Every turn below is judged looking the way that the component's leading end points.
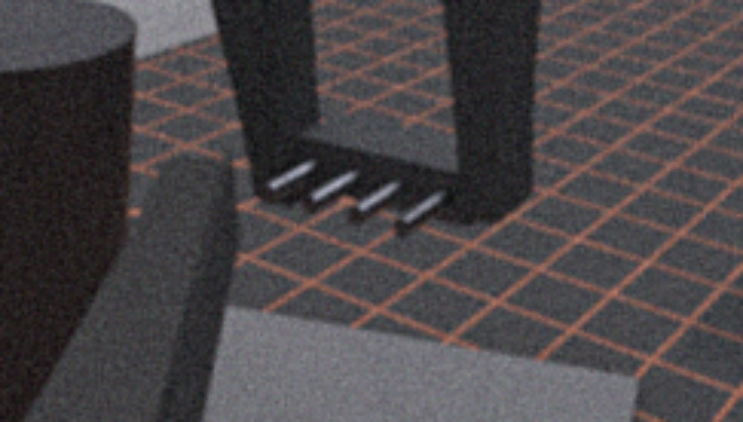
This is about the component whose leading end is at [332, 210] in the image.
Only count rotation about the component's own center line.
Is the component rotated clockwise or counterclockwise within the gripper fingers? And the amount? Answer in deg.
counterclockwise, 10 degrees
